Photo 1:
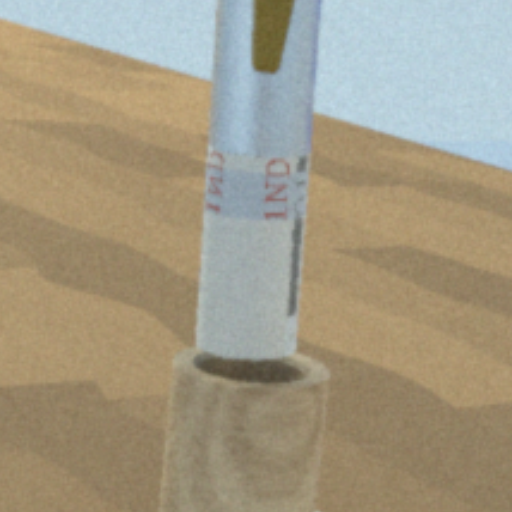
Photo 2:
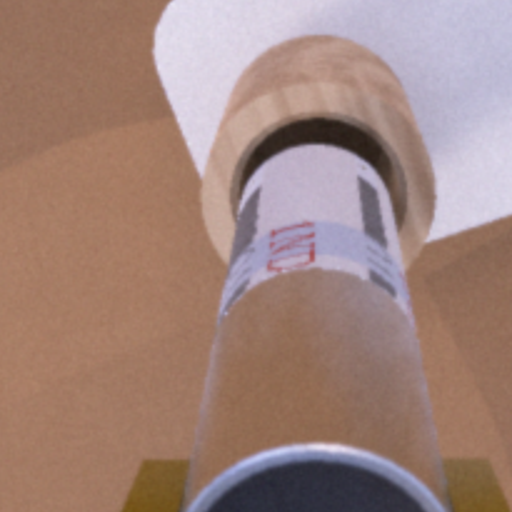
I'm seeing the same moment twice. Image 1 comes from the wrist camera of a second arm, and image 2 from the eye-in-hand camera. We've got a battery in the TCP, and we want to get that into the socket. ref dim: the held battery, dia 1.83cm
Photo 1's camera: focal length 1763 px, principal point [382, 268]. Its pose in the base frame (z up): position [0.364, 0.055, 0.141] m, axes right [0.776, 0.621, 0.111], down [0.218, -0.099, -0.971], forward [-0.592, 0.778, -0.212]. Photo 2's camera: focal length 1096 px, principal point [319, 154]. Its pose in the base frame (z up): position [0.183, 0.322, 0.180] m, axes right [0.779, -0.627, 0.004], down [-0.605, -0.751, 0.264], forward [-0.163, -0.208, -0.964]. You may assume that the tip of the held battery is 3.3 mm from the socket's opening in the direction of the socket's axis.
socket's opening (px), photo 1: [251, 365]
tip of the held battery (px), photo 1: [245, 347]
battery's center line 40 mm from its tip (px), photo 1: [260, 131]
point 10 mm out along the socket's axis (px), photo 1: [256, 313]
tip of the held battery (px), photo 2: [315, 216]
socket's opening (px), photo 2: [318, 197]
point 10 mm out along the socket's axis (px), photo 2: [319, 224]
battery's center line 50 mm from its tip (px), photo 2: [315, 445]
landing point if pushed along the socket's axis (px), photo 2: [315, 208]
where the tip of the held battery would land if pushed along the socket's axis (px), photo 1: [244, 364]
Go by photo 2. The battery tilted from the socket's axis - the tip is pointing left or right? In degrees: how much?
0°
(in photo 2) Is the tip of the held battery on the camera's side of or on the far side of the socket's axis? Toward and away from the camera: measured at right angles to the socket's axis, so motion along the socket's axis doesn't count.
far side
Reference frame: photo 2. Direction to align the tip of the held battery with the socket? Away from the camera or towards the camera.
towards
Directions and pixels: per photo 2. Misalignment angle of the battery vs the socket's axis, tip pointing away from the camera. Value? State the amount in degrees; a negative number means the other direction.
-2
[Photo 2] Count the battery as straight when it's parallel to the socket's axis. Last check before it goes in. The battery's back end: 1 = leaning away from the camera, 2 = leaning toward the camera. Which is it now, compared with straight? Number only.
1
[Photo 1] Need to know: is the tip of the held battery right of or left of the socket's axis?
left
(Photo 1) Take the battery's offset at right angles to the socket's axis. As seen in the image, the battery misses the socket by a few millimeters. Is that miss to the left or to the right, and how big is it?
To the left, 1.4 mm
